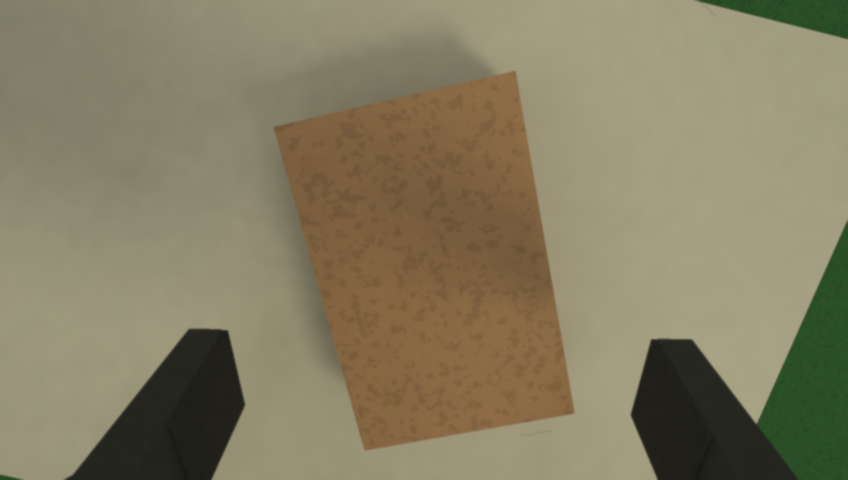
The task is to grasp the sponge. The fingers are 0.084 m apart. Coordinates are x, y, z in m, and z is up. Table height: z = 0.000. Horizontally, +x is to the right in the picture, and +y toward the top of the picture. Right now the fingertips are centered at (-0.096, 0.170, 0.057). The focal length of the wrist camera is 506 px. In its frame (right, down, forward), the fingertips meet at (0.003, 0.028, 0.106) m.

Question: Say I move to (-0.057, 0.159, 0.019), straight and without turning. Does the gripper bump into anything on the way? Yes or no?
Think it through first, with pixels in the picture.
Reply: Path of the gripper's tip: (436, 373) to (575, 346)
Height above the table: 0.057 m to 0.019 m
After 0.043 m, a finger hits the sponge at (390, 377).
Answer: Yes

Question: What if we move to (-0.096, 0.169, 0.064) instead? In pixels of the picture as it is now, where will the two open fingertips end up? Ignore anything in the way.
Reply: (224, 394) and (653, 405)

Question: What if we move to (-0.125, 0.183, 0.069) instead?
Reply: (53, 334) and (509, 344)

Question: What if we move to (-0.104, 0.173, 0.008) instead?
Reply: (275, 284) and (552, 289)

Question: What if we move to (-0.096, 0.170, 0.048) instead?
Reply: (253, 349) and (623, 357)

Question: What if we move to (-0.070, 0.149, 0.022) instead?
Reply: (381, 378) and (678, 385)

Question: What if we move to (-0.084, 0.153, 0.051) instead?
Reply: (309, 425) and (678, 435)
